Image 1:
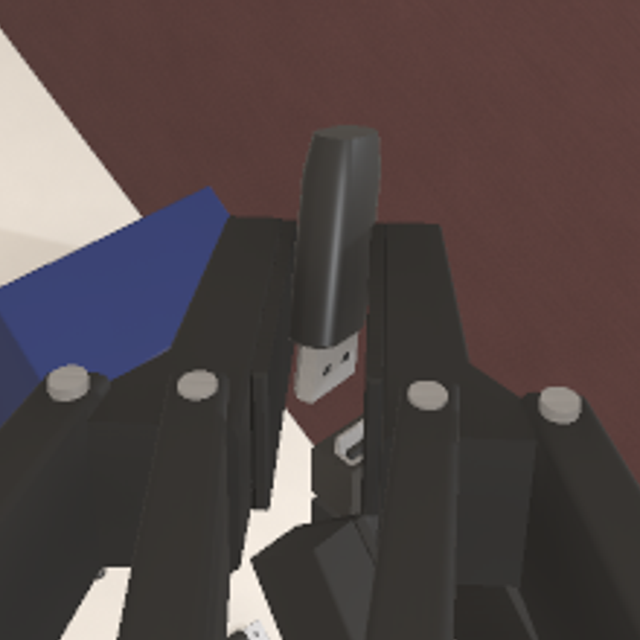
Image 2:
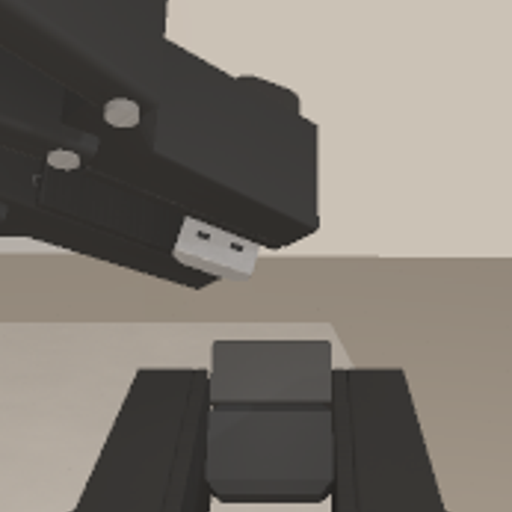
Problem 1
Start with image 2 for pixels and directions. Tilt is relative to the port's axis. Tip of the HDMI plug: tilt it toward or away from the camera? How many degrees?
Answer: Away, 5°
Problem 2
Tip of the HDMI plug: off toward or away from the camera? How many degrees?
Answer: Toward, 5°
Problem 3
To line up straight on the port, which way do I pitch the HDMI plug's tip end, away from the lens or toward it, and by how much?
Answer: Away from the lens, 5°
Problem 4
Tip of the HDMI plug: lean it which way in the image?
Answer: Right
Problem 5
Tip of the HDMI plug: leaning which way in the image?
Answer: Left
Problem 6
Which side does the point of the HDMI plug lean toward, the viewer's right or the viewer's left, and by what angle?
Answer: The viewer's left, 13°
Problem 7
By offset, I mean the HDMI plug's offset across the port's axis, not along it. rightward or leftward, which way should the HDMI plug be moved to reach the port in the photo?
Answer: rightward
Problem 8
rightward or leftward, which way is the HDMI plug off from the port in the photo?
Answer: leftward
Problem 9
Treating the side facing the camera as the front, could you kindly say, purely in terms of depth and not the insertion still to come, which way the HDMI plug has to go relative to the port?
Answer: Toward the front
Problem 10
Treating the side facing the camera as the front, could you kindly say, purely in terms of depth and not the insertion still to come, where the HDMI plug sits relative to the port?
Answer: Behind it
